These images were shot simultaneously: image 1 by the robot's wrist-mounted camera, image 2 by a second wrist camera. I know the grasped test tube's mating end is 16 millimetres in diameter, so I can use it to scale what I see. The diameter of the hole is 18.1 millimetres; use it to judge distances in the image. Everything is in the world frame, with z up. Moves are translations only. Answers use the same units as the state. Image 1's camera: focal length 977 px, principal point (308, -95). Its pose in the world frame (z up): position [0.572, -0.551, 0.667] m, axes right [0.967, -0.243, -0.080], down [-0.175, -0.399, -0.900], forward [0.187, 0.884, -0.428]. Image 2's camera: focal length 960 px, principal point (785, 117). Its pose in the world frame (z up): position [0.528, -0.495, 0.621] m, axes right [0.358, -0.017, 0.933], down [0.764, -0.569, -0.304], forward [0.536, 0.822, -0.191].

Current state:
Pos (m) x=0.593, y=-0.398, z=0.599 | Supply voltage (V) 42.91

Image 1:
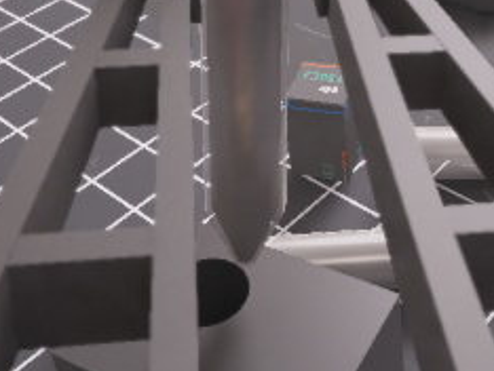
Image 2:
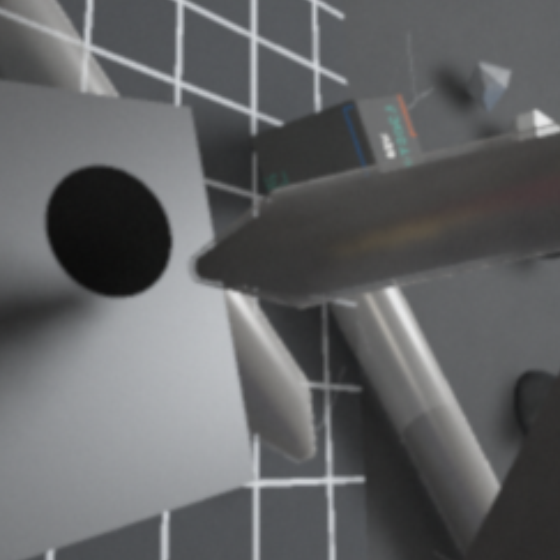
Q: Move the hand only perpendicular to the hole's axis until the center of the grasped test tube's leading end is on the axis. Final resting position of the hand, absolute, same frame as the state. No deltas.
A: x=0.584, y=-0.397, z=0.599
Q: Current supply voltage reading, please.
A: 42.91 V
